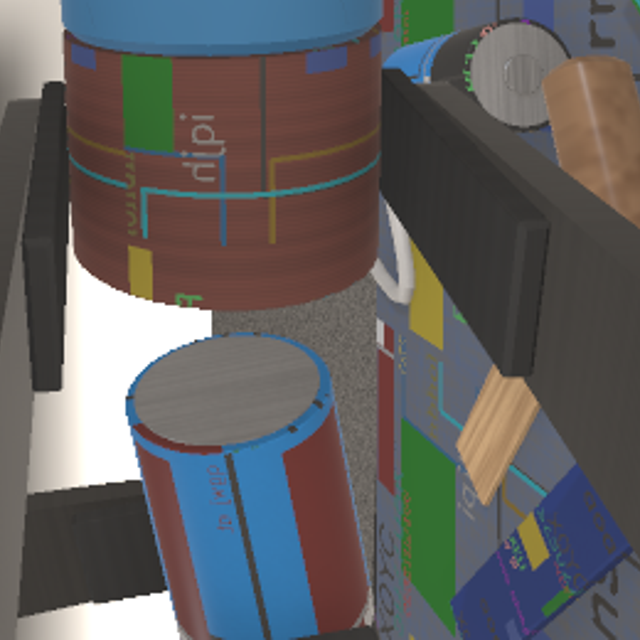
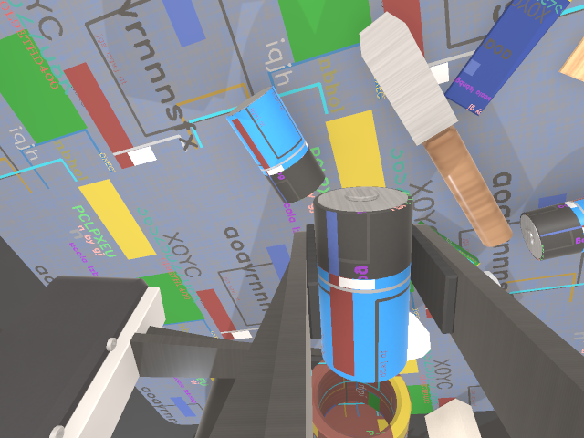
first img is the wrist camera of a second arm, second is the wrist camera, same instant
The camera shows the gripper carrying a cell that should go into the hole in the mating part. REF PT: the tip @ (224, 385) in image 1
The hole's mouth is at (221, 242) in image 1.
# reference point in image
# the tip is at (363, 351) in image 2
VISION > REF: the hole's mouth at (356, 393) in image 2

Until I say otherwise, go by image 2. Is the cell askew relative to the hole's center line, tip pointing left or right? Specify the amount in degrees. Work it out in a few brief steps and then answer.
Tip at (363, 351)
50 mm back along its center line: (361, 197)
If it were straight, that would be at (367, 209)
The difference has a component of 5.6 px left
At about 4.02 px/mm, that's 5.6 / 4.02 = 1.4 mm
Its rear end leans asin(1.4 / 50) = 2° that way, so its tip points right
So: right, 2°
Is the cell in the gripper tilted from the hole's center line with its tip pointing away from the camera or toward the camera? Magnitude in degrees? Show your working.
Tip at (363, 351)
50 mm back along its center line: (361, 197)
If it were straight, that would be at (367, 209)
The difference has a component of 15.3 px away from the camera
At about 1.76 px/mm, that's 15.3 / 1.76 = 8.7 mm
Its rear end leans asin(8.7 / 50) = 10° that way, so its tip points toward the camera
So: toward, 10°
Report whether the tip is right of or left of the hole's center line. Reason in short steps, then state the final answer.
Tip at (363, 351), hole at (356, 393)
Gap along the axis ≈ 20.0 mm
Pushed straight in, it lands at (362, 392)
Its miss has a component of 6.3 px right
Scale that way ≈ 3.02 px/mm
Offset = 6.3 / 3.02 = 2.1 mm
So: right
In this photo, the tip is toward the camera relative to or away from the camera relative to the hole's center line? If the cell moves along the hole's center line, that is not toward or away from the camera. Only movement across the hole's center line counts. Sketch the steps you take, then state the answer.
Image 2: tip at (363, 351), hole at (356, 393)
Image 1: tip at (224, 385), hole at (221, 242)
Let g be the gap along the axis, d the offset away from image 2's camera, and s the offset to the right in image 2
s ≈ 2.1 mm
In image 2 it looks 11.8 mm out along the axis: 0.56 g + 0.83 d - 0.01 s = 11.8
In image 1 it looks 17.5 mm out along the axis: 0.92 g - 0.11 d - 0.37 s = 17.5
Solving: g = 20.0 mm, d = 0.8 mm
So: away
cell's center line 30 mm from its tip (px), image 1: (268, 587)
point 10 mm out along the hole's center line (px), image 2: (356, 373)
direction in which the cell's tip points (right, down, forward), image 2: [0.08, 0.94, 0.32]
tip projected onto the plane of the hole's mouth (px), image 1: (222, 235)
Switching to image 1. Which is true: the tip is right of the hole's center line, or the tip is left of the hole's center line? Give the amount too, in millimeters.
right, 0.1 mm
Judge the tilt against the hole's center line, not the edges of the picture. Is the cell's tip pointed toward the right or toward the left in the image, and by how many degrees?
Toward the left, 10°
